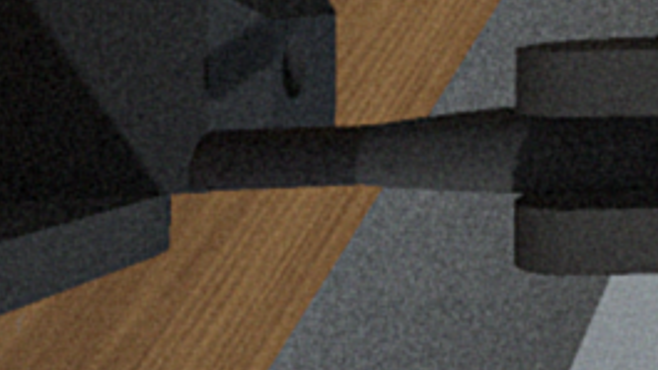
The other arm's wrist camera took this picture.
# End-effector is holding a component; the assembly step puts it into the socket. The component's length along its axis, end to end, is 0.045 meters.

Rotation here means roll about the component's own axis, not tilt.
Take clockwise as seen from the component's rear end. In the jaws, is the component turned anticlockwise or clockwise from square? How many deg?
26° clockwise
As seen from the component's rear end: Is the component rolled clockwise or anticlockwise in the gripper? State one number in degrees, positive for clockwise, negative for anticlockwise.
26
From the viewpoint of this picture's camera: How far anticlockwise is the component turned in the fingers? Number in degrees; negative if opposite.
-26
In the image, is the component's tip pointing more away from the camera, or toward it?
away
